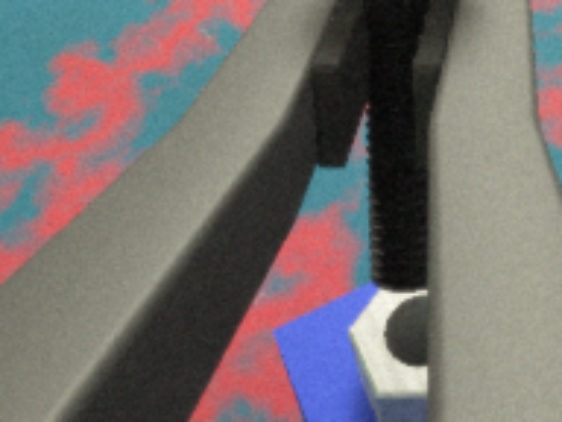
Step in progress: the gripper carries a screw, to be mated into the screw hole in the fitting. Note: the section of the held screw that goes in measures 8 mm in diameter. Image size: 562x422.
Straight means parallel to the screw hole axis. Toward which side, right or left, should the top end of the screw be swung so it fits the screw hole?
left

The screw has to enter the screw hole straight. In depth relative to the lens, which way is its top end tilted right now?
Away from the lens

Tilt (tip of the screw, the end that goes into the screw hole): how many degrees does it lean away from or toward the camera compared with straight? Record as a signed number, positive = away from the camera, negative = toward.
-33°

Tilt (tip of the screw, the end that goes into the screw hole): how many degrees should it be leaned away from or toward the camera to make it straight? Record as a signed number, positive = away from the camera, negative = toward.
33°
